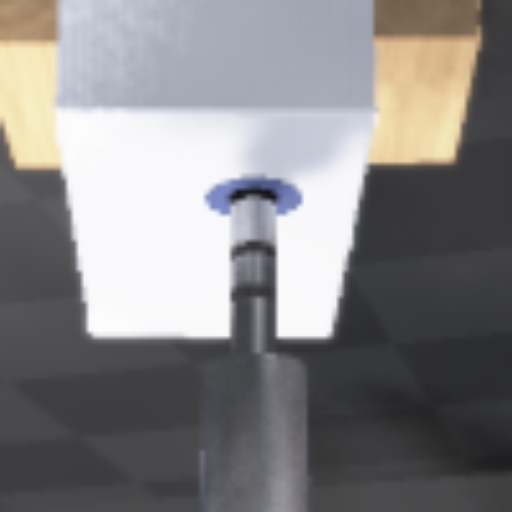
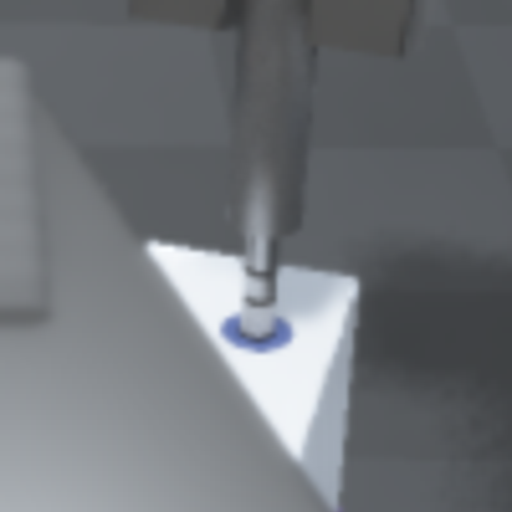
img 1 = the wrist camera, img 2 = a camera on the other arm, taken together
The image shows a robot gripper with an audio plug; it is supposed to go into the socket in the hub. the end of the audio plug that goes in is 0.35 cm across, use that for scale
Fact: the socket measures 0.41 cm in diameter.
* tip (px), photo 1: (253, 201)
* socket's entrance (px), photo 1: (253, 198)
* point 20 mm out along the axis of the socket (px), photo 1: (255, 444)
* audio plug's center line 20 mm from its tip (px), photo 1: (254, 447)
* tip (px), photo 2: (256, 331)
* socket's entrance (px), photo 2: (256, 331)
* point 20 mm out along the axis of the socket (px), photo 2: (269, 168)
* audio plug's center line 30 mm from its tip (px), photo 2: (274, 83)
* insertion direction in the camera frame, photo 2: [0.01, 0.88, 0.47]
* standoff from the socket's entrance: 0.2 mm
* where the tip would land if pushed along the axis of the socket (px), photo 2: (256, 332)
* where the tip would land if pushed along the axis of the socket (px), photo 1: (253, 199)
